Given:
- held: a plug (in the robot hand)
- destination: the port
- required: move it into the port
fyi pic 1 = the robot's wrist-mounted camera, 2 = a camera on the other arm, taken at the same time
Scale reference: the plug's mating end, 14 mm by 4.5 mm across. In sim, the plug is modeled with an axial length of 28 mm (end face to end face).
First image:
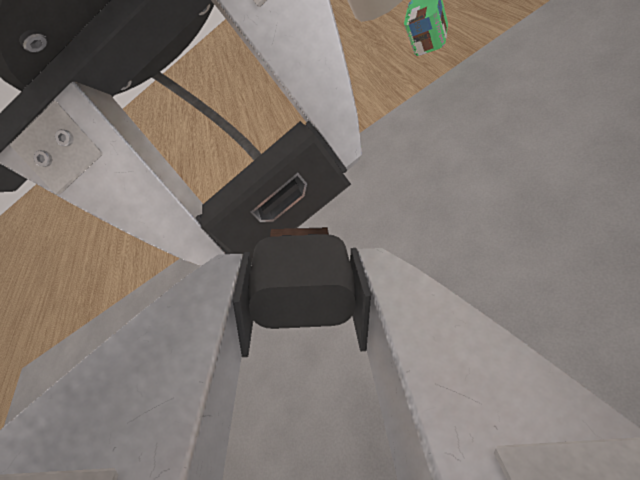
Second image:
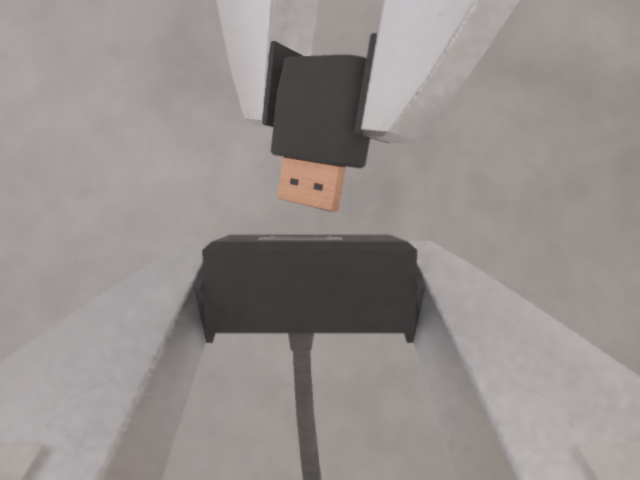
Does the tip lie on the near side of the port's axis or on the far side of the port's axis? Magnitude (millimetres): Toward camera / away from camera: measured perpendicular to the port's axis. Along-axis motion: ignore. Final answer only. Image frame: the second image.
8 mm to the far side
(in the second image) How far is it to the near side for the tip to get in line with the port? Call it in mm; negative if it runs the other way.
8
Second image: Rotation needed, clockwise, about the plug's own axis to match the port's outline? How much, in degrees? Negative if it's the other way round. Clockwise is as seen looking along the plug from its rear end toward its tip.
-36
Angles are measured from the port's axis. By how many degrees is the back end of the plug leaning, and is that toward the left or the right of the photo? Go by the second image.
8°, toward the right.
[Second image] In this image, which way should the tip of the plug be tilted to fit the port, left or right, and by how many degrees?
Right, 8 degrees
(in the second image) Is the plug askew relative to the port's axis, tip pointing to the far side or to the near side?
far side
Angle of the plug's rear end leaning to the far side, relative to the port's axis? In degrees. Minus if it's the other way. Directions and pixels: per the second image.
-8
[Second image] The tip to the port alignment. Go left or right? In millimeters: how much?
2 mm left
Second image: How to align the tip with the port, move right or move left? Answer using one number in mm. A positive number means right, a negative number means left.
-2
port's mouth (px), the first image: [281, 200]
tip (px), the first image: [299, 235]
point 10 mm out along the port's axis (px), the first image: [288, 218]
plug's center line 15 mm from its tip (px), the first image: [301, 269]
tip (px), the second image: [309, 204]
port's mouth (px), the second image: [300, 238]
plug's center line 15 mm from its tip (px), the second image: [320, 131]
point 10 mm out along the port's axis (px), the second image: [300, 185]
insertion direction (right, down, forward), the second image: [0.00, 0.99, 0.11]
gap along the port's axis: 6 mm
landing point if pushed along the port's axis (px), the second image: [309, 234]
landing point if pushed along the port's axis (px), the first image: [294, 224]
